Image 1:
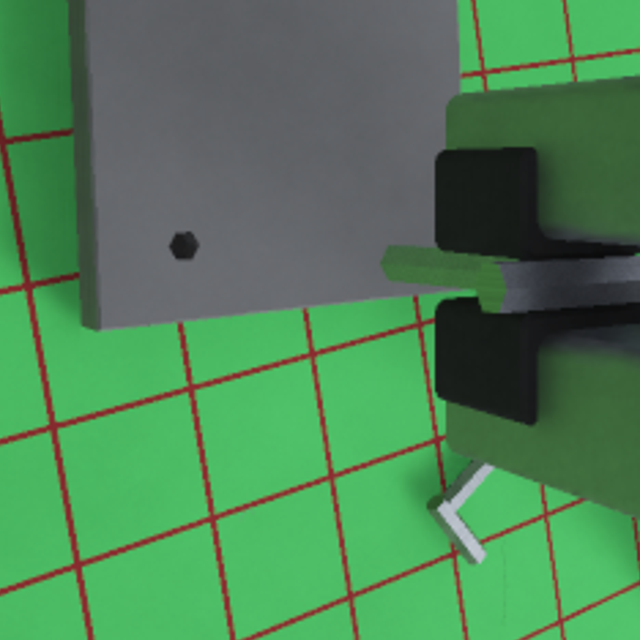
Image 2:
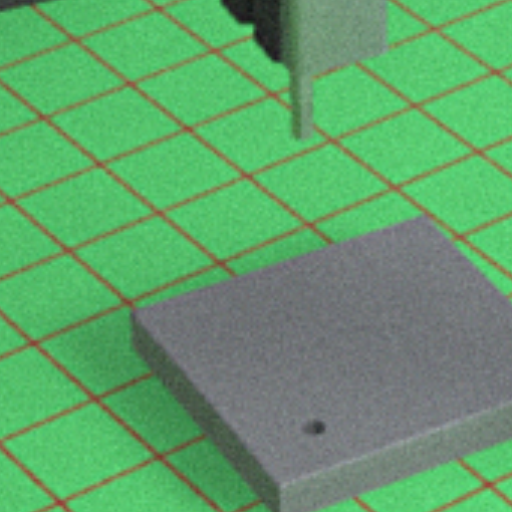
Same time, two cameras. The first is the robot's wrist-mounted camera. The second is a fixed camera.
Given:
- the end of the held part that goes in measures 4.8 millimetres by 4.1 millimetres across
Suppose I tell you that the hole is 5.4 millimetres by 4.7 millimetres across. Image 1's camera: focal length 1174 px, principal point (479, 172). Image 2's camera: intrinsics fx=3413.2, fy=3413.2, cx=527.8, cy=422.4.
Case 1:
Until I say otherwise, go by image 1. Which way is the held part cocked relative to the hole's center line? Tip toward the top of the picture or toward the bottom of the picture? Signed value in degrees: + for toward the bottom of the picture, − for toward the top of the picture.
1
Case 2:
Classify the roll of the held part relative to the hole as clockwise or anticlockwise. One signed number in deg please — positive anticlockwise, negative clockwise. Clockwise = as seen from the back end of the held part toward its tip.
-2
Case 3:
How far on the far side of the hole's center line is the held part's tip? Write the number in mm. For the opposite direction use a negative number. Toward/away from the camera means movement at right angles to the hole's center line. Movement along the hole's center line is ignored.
-0.3
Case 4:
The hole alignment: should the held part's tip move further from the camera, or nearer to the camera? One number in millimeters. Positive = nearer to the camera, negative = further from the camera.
-0.3
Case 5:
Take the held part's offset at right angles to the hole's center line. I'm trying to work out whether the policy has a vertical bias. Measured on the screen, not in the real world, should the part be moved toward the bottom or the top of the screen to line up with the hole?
Bottom
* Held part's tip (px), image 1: (396, 262)
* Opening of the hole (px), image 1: (184, 246)
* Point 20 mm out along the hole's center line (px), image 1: (231, 251)
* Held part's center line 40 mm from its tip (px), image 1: (621, 280)
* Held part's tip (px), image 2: (302, 134)
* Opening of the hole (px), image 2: (314, 427)
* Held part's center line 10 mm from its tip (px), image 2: (301, 89)
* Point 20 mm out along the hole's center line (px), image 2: (311, 349)
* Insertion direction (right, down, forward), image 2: [-0.02, 0.78, 0.63]
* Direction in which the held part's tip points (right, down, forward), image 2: [-0.01, 0.79, 0.61]
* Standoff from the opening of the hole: 70.2 mm
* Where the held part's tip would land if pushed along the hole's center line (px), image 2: (310, 425)
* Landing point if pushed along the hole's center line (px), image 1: (183, 239)
